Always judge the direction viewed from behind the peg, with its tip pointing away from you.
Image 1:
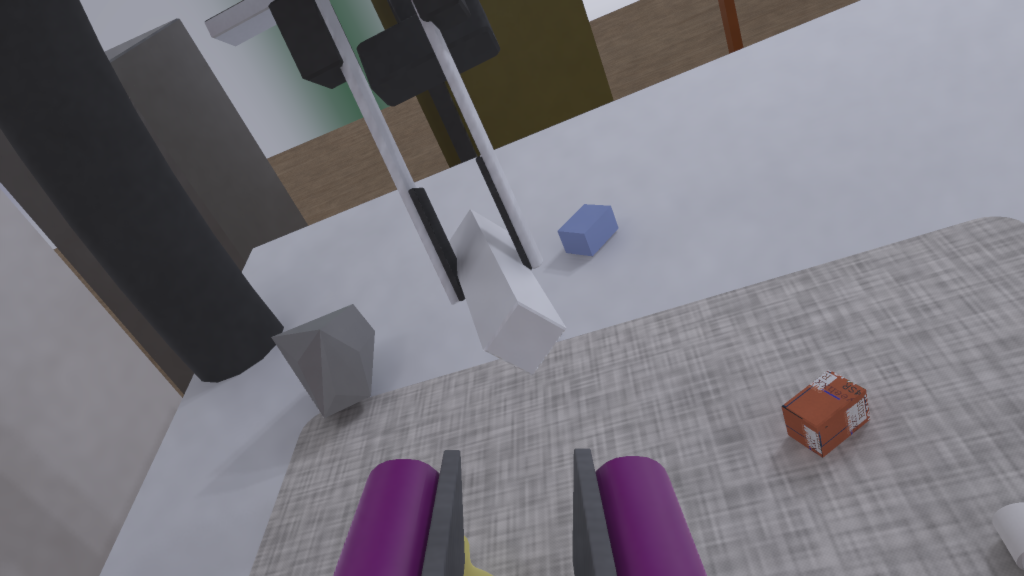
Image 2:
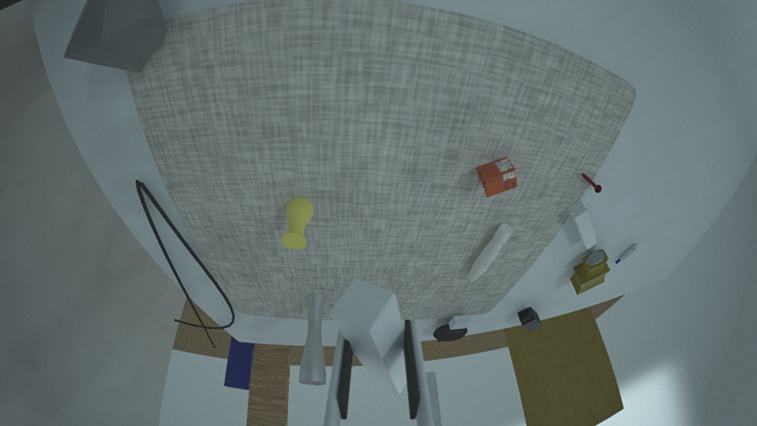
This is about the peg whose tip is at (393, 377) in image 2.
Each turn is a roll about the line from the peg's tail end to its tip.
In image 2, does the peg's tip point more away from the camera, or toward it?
Away
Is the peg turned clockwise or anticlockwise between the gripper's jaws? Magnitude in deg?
30° clockwise
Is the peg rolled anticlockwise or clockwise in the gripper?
Clockwise
